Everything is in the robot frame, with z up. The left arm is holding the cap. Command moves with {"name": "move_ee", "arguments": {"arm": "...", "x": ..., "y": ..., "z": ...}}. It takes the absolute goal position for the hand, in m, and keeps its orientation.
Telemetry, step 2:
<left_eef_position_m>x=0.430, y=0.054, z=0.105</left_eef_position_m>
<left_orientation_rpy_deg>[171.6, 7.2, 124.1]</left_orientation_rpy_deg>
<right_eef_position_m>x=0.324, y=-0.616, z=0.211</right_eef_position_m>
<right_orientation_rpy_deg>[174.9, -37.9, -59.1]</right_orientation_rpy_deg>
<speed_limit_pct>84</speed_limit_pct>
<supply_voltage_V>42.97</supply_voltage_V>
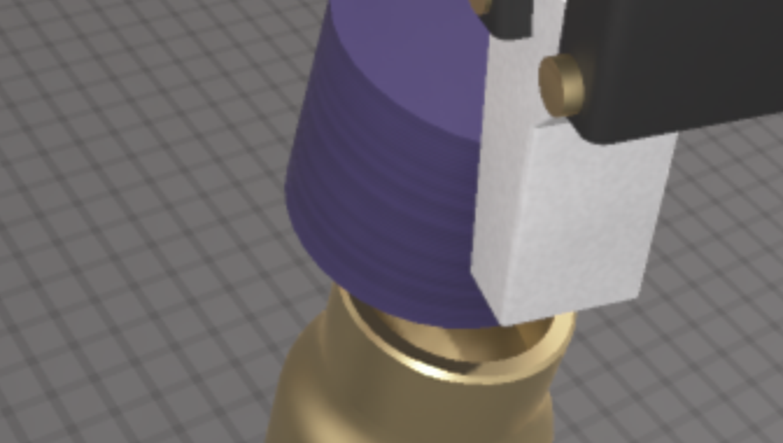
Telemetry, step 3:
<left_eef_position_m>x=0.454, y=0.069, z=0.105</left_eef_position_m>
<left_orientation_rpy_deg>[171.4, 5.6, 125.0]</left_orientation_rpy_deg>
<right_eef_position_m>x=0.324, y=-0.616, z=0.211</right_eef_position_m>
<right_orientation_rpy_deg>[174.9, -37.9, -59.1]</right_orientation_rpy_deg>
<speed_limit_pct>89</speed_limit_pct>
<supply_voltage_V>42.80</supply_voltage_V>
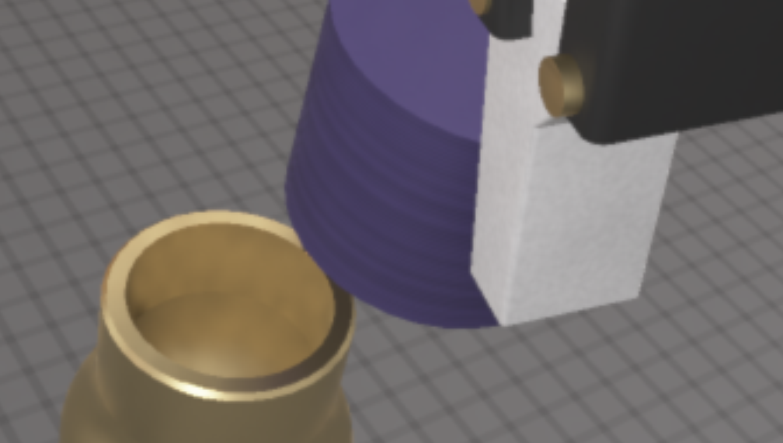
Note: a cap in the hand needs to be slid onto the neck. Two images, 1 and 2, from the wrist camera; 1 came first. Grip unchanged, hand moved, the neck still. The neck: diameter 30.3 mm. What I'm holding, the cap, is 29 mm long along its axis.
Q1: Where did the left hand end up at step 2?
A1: x=0.430, y=0.054, z=0.105
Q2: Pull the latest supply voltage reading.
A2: 42.80 V
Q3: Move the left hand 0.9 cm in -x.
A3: {"name": "move_ee", "arguments": {"arm": "left", "x": 0.445, "y": 0.069, "z": 0.105}}
